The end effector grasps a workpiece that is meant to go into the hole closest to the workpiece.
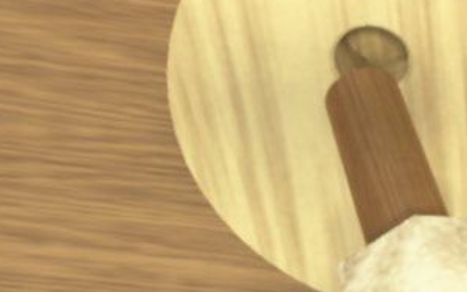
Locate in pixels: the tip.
x=362, y=96

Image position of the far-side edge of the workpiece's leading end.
x=353, y=123

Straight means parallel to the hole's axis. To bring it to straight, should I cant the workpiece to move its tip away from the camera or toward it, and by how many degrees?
Tip away from the camera, 10°

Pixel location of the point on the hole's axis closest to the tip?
x=363, y=95

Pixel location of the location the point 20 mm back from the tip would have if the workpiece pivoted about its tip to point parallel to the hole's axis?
x=349, y=148

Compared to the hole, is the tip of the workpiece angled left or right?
Left.

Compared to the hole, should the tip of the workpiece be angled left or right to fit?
Right.

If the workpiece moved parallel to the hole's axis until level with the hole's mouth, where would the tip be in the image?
x=370, y=62

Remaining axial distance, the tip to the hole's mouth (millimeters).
15.3 mm

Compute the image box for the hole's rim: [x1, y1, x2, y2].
[333, 27, 408, 94]

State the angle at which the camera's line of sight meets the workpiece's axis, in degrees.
46

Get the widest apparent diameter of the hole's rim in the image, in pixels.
76

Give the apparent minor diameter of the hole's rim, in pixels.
66

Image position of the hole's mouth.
x=371, y=62

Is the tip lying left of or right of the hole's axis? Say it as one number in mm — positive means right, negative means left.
-0.1
